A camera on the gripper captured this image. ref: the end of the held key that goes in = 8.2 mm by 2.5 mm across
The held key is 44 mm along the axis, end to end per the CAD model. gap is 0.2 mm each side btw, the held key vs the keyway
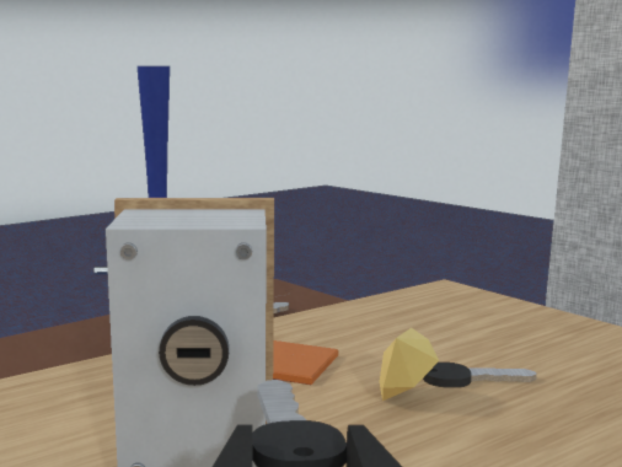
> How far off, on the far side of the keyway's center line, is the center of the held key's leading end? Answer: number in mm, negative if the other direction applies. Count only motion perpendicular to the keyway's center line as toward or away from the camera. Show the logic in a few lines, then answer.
Tip at (272, 384), keyway at (193, 353)
Gap along the axis ≈ 10.2 mm
Pushed straight in, it lands at (271, 369)
Its miss has a component of 10.6 px further from the camera
Scale that way ≈ 3.72 px/mm
Offset = 10.6 / 3.72 = 2.8 mm
=> +2.8
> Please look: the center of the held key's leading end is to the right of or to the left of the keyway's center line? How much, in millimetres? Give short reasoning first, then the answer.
Tip at (272, 384), keyway at (193, 353)
Gap along the axis ≈ 10.2 mm
Pushed straight in, it lands at (271, 369)
Its miss has a component of 79.0 px to the right
Scale that way ≈ 3.96 px/mm
Offset = 79.0 / 3.96 = 19.9 mm
=> 19.9 mm right
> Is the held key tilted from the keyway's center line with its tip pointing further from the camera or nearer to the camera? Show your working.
Tip at (272, 384)
30 mm back along its center line: (294, 437)
If it were straight, that would be at (275, 441)
The difference has a component of 4.7 px nearer to the camera
At about 4.49 px/mm, that's 4.7 / 4.49 = 1.0 mm
Its back end leans asin(1.0 / 30) = 2° that way, so its tip points further from the camera
=> Further
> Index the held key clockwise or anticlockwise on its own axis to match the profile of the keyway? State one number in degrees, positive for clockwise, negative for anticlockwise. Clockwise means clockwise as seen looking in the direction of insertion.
0
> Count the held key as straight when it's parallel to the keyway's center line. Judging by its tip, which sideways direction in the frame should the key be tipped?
Right
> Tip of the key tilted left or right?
Left
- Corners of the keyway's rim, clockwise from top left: (176, 347), (210, 347), (211, 358), (176, 358)
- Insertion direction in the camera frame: [0.00, -0.26, 0.97]
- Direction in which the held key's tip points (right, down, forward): [-0.13, -0.23, 0.97]
